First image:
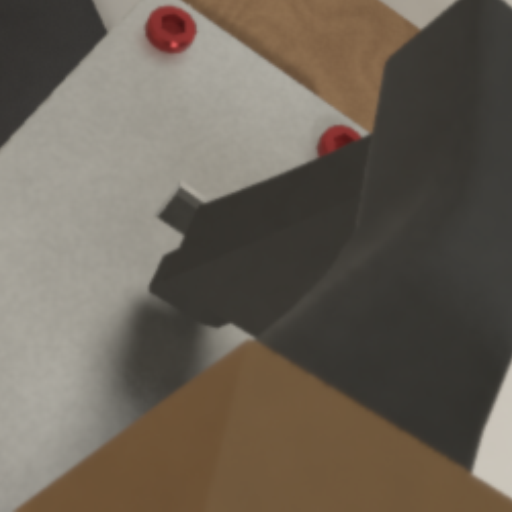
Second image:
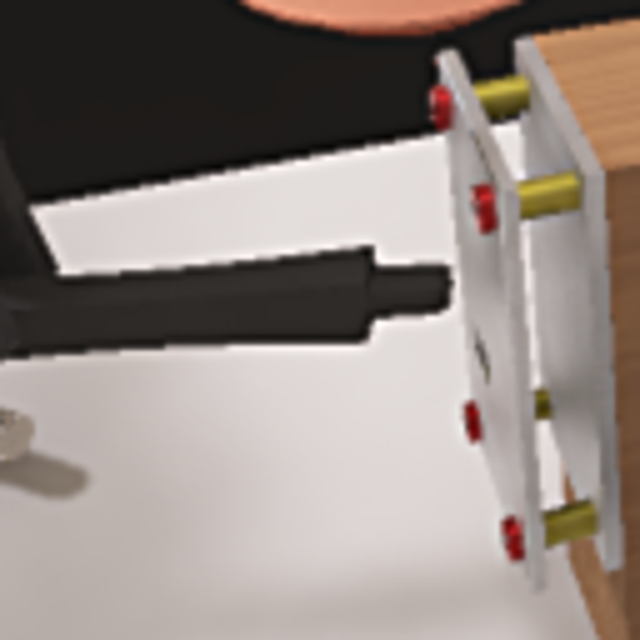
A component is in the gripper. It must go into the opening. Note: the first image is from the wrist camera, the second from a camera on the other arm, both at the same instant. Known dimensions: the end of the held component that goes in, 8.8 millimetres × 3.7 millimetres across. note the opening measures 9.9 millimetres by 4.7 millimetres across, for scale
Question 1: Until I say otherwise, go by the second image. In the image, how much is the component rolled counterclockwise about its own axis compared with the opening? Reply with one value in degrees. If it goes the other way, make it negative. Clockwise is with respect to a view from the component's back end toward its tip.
10
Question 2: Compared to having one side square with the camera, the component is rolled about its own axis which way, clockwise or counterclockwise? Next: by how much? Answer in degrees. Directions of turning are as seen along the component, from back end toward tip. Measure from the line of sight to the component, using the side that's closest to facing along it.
Hard to tell from this view: somewhere between 33° clockwise and 3° counterclockwise. I'd look again from closer, or from another side.
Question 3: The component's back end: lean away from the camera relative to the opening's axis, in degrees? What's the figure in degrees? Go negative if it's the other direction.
11
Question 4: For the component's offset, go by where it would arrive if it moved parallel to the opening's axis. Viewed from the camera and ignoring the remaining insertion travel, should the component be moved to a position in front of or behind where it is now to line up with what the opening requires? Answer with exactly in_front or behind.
behind
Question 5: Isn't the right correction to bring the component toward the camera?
No
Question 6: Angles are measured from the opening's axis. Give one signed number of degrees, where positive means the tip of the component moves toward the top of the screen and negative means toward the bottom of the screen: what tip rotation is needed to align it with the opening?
9
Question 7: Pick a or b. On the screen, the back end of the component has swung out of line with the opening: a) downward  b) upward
b
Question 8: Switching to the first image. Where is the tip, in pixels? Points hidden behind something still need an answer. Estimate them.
[181, 296]
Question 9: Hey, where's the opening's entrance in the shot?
[206, 224]
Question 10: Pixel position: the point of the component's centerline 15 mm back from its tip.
[255, 262]
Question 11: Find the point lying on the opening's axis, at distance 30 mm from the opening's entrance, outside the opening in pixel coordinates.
[303, 91]
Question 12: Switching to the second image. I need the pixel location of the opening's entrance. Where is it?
[481, 351]
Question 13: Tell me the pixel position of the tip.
[451, 287]
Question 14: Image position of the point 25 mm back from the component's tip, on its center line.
[254, 301]
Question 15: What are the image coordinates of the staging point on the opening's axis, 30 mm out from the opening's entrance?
[247, 407]
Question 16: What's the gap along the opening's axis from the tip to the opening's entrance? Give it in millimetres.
2.7 mm
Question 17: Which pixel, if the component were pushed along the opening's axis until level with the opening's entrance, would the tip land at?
[472, 282]
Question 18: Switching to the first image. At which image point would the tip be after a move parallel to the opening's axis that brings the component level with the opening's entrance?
[174, 305]
